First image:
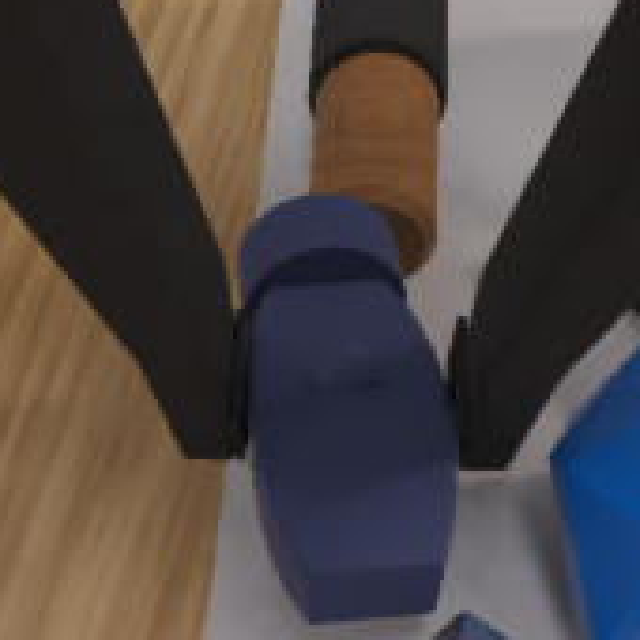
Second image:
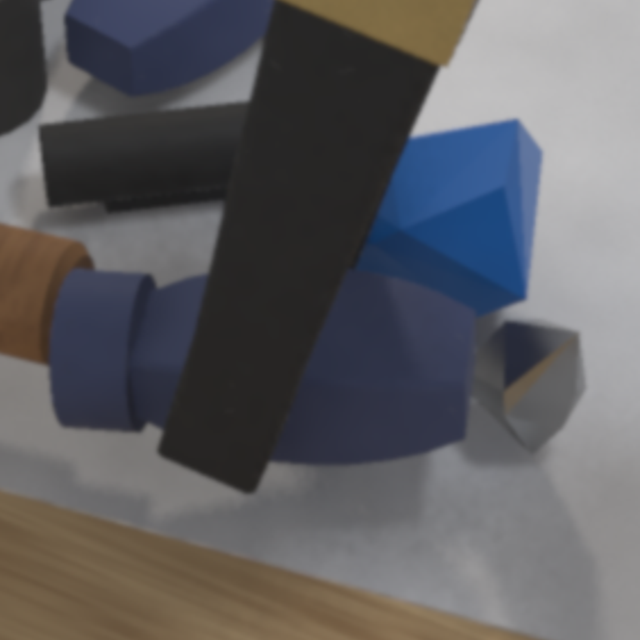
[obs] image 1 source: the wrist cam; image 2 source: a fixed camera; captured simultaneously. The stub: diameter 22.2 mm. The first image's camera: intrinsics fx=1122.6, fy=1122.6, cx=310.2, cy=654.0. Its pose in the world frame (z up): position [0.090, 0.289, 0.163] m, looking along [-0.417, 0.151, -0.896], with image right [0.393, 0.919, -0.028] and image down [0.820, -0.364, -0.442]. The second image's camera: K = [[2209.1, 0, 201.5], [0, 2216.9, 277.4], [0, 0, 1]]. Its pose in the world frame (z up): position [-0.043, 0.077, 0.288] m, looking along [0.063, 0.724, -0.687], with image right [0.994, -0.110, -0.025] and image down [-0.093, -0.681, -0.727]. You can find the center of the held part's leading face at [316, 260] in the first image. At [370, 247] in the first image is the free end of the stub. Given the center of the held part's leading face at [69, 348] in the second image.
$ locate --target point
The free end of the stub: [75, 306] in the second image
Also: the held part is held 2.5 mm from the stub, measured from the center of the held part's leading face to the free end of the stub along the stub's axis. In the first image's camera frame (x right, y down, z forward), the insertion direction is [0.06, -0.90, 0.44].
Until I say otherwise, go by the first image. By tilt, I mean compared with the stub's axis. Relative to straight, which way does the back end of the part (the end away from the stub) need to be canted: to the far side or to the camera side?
Far side

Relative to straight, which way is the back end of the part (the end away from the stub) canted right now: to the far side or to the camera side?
Camera side

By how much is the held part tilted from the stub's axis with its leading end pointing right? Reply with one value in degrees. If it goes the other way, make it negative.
-10

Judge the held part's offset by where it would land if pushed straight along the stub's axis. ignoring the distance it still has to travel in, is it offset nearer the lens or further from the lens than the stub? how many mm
further from the lens, 1.2 mm

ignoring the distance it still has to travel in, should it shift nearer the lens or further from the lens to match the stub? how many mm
nearer the lens, 1.2 mm
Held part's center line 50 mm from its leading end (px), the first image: [356, 494]
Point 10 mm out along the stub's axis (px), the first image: [368, 291]
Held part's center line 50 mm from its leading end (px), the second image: [363, 367]
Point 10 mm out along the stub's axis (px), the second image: [129, 319]
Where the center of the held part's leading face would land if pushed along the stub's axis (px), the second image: [55, 345]
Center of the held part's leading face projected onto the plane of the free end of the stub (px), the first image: [316, 249]

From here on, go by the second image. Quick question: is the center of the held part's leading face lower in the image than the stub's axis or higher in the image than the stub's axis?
Lower
